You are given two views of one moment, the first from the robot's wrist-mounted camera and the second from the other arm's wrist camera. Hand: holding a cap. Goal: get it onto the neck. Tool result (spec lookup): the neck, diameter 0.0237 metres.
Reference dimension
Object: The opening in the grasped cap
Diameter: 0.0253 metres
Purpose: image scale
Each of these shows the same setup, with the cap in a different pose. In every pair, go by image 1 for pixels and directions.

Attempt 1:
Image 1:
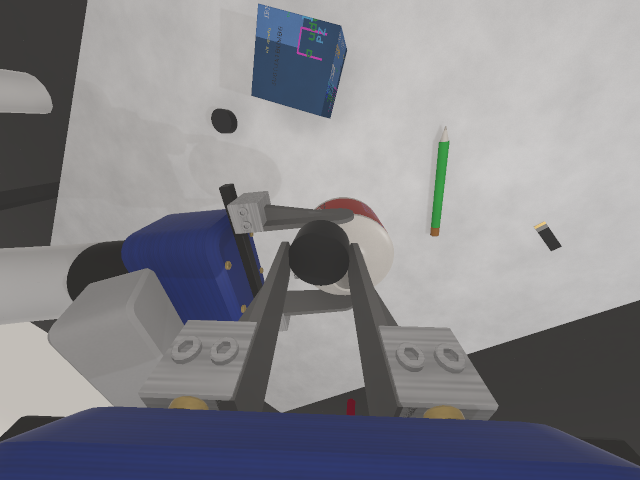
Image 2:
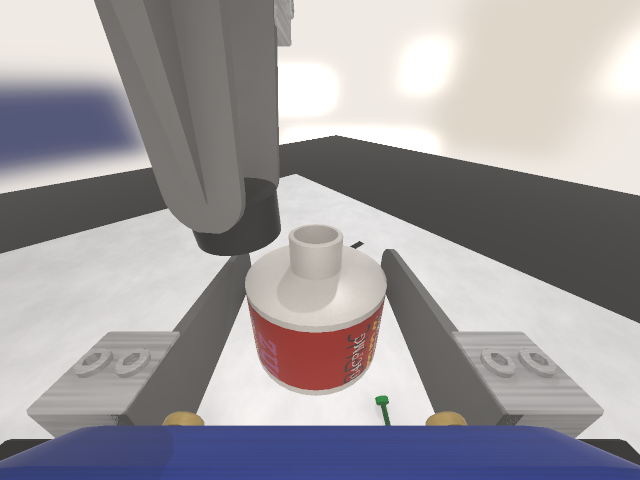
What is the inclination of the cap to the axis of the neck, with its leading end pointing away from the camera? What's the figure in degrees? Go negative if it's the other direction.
1

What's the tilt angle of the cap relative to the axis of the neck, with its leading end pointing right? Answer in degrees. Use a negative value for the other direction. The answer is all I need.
7

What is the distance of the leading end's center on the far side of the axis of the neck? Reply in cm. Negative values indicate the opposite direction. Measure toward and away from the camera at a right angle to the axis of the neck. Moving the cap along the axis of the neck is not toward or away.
-2.73

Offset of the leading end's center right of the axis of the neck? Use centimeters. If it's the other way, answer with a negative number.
-1.33
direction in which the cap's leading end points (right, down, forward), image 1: [0.15, -0.45, 0.88]

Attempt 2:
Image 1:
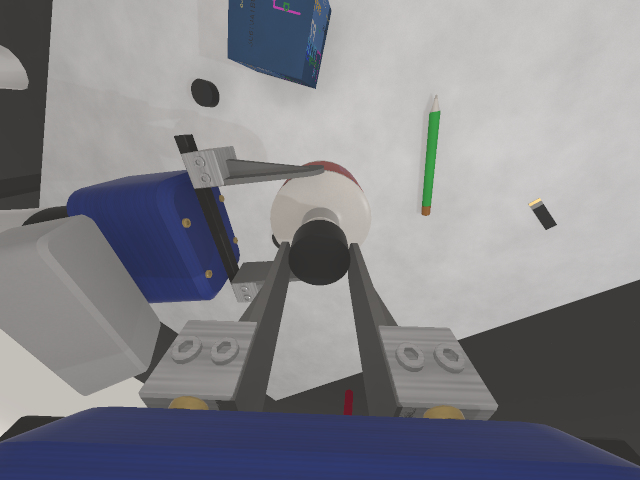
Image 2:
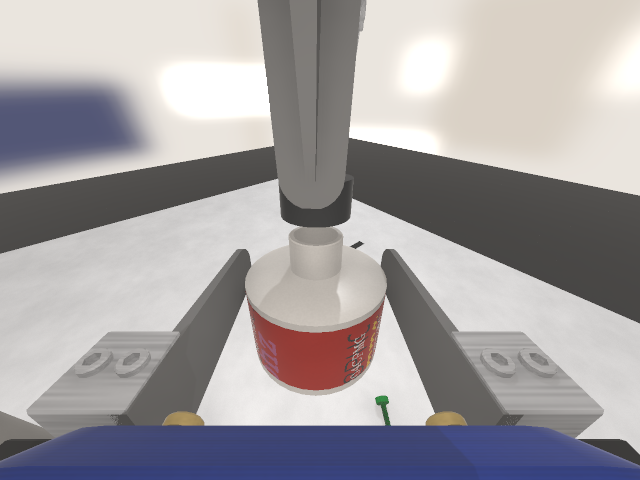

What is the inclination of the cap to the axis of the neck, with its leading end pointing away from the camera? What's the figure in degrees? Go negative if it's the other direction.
0

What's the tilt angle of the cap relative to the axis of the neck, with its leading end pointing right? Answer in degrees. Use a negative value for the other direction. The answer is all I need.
0

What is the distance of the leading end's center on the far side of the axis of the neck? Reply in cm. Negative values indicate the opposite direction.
-0.01

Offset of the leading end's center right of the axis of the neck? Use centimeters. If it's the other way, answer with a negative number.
-0.01
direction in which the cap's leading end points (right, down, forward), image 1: [0.03, -0.49, 0.87]
